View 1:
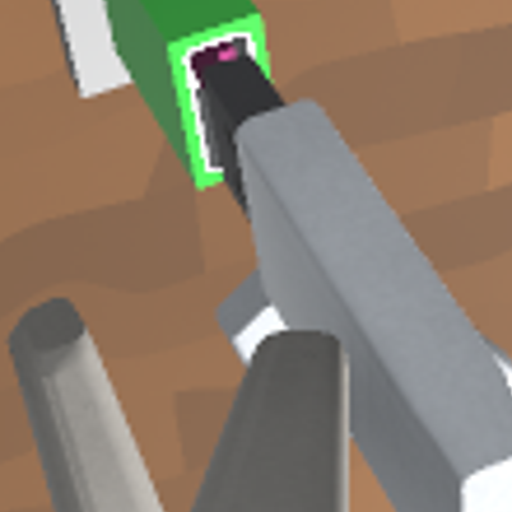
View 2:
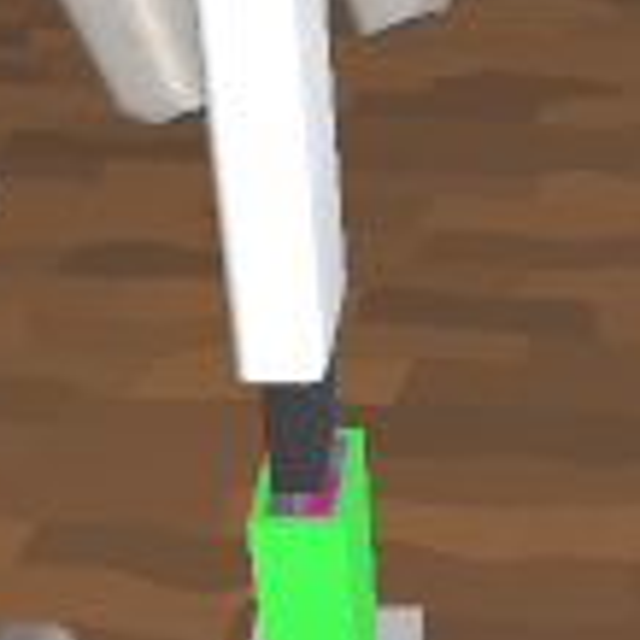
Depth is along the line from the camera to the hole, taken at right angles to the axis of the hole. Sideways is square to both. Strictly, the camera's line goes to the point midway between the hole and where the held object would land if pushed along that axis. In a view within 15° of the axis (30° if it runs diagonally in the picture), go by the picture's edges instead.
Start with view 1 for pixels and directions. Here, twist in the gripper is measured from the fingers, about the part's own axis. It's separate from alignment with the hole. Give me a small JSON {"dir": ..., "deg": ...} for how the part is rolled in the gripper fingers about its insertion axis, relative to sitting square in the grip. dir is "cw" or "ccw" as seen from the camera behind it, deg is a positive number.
{"dir": "ccw", "deg": 7}

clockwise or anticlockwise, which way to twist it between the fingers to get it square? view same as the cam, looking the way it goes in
clockwise
